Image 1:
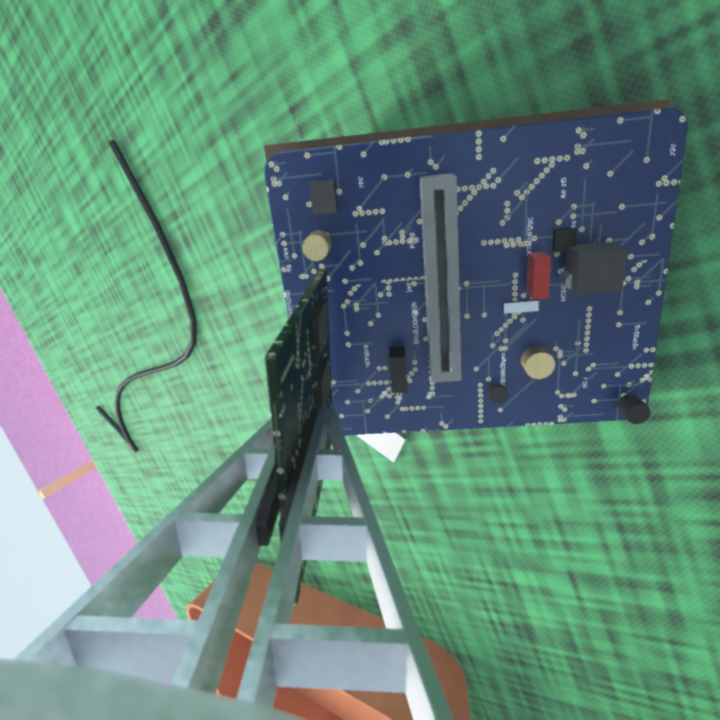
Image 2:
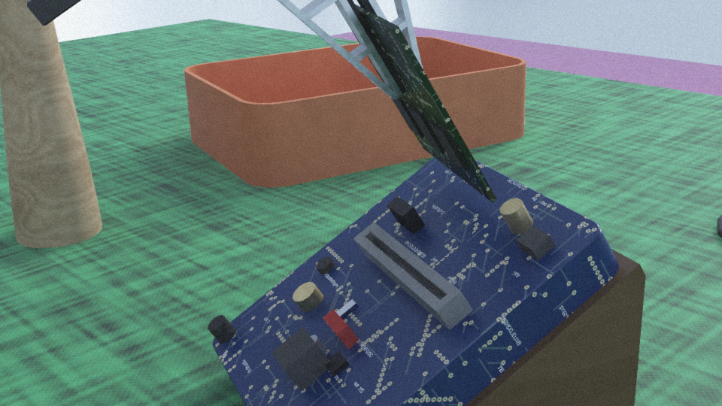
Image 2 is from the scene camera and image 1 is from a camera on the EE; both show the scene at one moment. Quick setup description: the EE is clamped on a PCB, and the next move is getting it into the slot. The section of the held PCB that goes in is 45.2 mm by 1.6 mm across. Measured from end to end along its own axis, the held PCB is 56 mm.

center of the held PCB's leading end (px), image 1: (327, 354)
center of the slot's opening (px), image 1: (442, 287)
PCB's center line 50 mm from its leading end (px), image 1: (290, 471)
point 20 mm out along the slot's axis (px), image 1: (453, 313)
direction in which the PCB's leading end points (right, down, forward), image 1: [0.06, -0.37, 0.93]
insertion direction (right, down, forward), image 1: [0.06, -0.38, 0.92]
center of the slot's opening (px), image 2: (402, 262)
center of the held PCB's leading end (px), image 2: (457, 172)
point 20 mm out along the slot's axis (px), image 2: (365, 208)
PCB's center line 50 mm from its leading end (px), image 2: (373, 29)
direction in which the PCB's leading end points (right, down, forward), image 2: [0.49, 0.72, 0.50]
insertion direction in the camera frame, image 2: [0.50, 0.72, 0.49]
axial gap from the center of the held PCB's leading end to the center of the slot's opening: 1.7 mm
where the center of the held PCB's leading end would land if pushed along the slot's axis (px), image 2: (460, 176)
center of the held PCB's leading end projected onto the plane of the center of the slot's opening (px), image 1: (328, 352)
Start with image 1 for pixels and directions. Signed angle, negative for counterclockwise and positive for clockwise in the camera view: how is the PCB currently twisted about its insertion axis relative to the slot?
5°
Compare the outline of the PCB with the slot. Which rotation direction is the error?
Clockwise
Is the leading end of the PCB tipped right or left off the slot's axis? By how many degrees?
0°
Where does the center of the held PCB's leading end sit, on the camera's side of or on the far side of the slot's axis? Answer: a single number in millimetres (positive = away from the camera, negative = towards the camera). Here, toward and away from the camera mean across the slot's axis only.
18.1
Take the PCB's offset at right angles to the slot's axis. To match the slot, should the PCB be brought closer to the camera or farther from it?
Closer
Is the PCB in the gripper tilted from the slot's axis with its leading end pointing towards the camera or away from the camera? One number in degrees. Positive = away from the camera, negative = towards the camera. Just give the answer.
1
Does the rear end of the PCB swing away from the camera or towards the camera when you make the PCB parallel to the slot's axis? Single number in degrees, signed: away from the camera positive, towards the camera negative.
1
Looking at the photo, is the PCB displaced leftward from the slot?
Yes
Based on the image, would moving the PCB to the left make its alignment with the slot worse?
Yes
